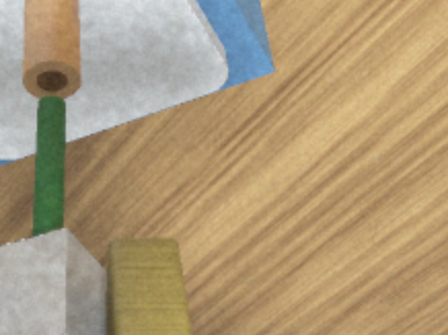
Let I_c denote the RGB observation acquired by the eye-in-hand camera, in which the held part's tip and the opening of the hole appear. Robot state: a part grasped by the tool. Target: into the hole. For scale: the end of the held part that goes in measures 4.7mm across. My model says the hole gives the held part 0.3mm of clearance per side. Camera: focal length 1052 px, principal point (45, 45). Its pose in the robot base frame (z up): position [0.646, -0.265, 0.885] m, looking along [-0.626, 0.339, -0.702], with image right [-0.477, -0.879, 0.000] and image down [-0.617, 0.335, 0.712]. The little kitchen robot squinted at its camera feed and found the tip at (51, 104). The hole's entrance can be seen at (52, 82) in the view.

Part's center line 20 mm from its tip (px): (48, 204)
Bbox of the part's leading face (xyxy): [37, 95, 66, 113]
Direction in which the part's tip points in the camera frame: [0.03, -0.72, 0.69]
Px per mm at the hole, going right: 5.9
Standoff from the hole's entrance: 6.9 mm
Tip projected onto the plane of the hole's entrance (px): (51, 73)
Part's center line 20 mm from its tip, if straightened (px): (52, 204)

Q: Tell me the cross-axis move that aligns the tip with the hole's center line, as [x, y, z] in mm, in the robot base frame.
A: [-2.0, 1.0, 0.0]

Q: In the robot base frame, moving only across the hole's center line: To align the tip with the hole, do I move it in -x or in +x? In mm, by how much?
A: 2.0 mm -x

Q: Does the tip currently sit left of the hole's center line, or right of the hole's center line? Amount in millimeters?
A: 0.1 mm left

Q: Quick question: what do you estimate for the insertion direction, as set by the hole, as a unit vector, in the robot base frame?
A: [0.00, 0.00, -1.00]

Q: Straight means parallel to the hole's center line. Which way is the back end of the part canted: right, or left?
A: It's canted left.

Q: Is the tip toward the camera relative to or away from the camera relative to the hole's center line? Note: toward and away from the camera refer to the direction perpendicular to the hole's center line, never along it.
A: Toward

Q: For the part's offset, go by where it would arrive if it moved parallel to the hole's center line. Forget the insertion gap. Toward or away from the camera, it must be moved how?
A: Away from the camera
